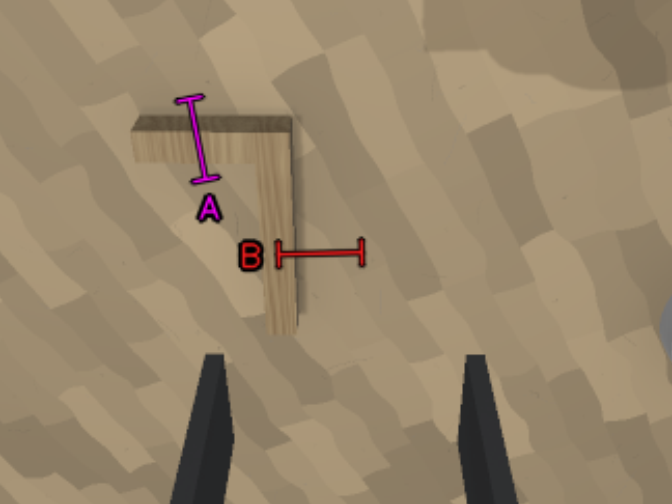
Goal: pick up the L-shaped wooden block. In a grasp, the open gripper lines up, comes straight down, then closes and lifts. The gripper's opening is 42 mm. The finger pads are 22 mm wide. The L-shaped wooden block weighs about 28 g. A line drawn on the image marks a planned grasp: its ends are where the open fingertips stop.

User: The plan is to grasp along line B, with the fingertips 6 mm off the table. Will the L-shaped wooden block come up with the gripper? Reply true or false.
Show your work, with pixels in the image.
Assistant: Open fingertips: (278, 254) and (361, 252)
Way in: a finger hits the L-shaped wooden block at (269, 249).
Answer: false
